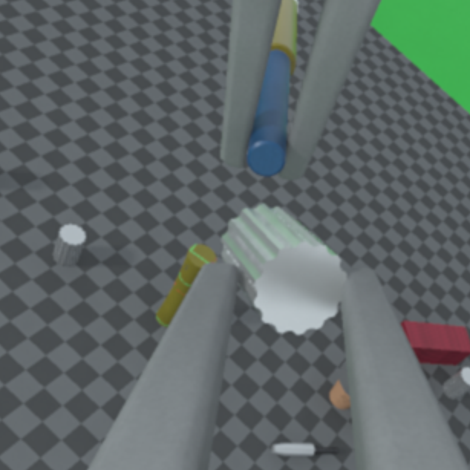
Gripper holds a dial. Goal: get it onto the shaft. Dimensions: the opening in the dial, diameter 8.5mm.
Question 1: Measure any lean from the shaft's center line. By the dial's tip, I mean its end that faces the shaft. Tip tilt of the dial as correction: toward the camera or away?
As correction, the tip should be tilted 14° toward the camera.
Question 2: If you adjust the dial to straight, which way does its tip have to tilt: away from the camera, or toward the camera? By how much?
Toward the camera, 14 degrees
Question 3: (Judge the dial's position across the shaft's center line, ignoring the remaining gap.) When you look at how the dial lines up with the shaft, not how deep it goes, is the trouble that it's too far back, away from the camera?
Yes
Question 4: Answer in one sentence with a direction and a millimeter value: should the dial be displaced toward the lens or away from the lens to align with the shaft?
It should be displaced 2 mm toward the lens.
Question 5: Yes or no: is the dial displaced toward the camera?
No
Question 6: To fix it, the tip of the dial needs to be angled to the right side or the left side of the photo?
It needs to be angled to the right side.
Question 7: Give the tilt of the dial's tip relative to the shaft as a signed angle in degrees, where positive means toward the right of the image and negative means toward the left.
-17°
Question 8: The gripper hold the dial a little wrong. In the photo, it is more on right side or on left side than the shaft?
Right side
